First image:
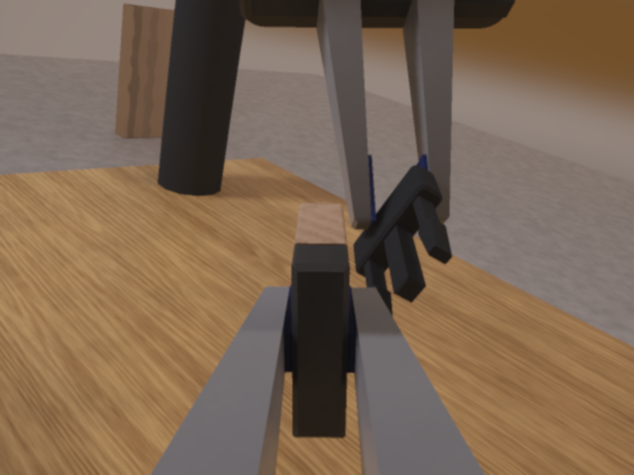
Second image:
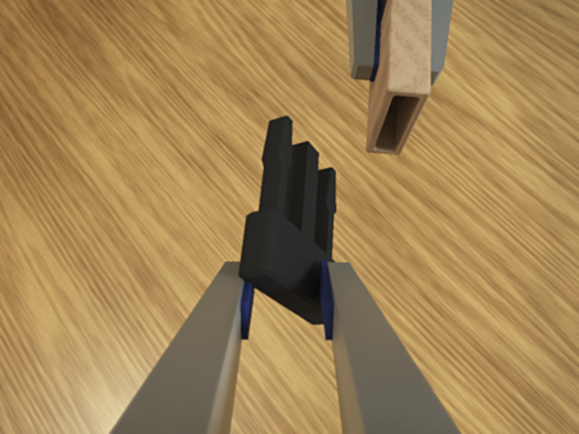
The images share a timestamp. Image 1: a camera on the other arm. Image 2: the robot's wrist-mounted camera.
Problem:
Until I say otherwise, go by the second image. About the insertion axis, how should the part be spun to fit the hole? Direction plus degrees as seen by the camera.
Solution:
CW 31°
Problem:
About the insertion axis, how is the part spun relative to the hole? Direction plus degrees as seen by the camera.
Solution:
CCW 31°
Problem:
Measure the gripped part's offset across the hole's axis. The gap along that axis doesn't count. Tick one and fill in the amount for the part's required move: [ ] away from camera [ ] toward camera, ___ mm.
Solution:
Toward camera, 5 mm
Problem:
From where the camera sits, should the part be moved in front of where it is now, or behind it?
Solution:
in front
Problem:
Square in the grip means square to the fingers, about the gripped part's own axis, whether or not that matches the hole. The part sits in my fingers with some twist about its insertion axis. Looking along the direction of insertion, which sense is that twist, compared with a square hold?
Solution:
Counterclockwise
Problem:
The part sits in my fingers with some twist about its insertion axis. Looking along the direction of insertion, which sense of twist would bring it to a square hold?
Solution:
Clockwise
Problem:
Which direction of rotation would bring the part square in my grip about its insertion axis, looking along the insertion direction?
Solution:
Clockwise
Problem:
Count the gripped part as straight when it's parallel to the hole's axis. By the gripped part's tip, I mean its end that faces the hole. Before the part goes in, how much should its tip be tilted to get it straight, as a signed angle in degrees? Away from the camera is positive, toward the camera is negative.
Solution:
-11°
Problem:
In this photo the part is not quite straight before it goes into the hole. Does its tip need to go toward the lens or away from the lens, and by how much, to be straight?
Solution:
Toward the lens, 11°
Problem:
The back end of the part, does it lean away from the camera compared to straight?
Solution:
No
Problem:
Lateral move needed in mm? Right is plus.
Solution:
24 mm
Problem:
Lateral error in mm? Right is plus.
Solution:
-24 mm
